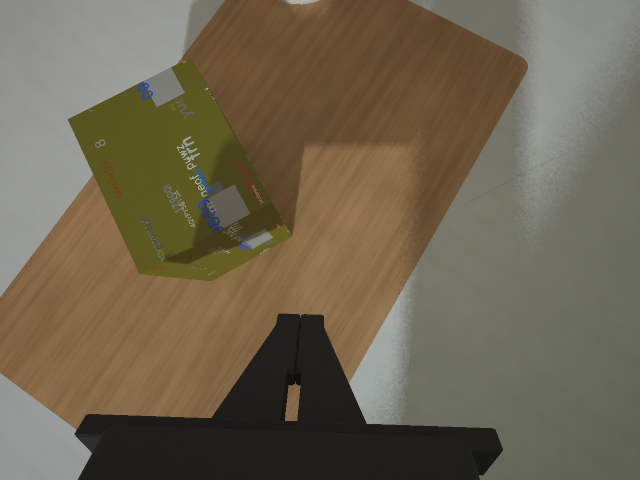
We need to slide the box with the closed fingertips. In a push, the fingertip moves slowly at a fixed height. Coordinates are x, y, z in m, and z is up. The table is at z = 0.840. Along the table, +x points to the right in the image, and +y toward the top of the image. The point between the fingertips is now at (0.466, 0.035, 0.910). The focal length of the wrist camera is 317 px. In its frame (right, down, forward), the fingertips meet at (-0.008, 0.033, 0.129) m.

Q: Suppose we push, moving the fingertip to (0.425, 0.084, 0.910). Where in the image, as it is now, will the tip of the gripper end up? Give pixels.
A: (206, 202)

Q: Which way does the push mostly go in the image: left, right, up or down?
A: up

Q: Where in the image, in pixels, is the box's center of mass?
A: (203, 189)

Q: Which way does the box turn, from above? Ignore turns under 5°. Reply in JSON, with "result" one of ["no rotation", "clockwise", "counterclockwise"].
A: {"result": "no rotation"}

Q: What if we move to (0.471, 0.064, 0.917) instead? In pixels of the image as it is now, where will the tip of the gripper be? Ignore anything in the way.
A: (311, 247)

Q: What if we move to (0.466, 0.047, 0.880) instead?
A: (305, 290)
